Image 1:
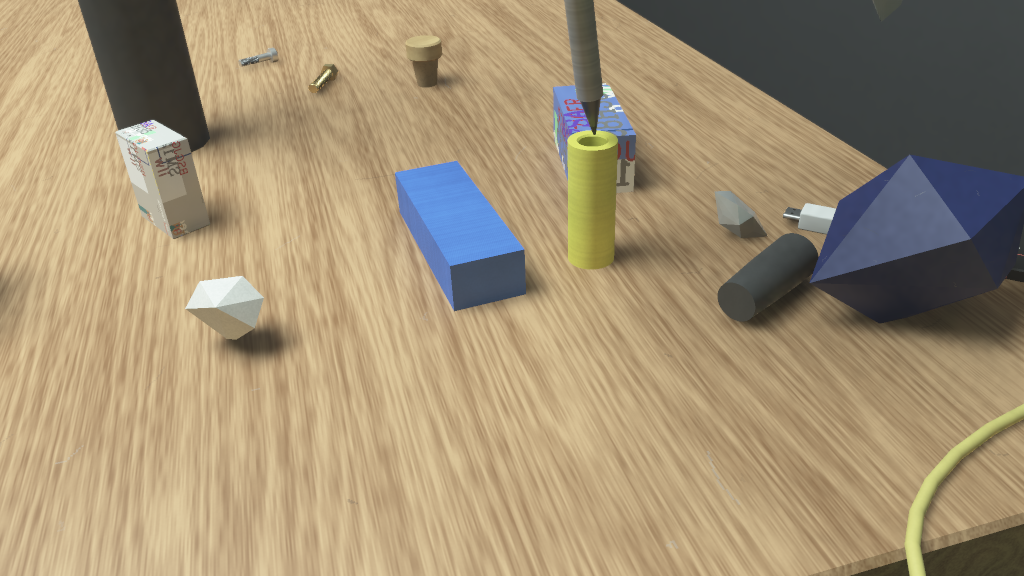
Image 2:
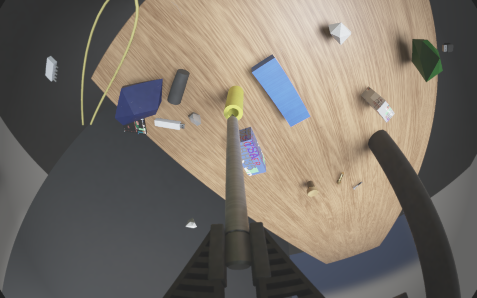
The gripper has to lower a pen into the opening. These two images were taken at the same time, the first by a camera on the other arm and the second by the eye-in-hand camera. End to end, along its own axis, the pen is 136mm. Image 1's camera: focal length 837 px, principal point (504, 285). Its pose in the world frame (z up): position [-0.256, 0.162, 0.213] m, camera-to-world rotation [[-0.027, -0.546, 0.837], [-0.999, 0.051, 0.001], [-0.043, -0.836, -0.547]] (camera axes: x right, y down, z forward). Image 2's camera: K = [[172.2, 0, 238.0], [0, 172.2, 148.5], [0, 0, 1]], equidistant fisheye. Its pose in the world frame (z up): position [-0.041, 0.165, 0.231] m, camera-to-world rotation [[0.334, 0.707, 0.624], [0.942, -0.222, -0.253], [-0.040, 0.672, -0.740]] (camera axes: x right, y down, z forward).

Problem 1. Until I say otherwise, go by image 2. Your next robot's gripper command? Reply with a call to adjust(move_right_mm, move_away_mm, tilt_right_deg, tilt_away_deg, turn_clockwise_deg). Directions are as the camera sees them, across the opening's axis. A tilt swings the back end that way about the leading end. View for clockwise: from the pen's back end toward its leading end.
adjust(0.8, 0.2, -4, 9, 0)
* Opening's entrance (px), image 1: (592, 140)
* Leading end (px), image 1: (594, 134)
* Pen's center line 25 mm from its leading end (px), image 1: (587, 72)
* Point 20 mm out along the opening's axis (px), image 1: (593, 88)
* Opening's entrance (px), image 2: (233, 113)
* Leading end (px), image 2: (232, 114)
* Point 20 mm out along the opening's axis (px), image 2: (231, 124)
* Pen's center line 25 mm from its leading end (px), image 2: (232, 125)
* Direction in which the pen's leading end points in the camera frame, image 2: [-0.05, -0.55, 0.83]
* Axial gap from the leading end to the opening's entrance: 2.6 mm
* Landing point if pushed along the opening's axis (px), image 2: (232, 113)
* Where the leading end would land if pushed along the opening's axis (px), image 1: (594, 140)
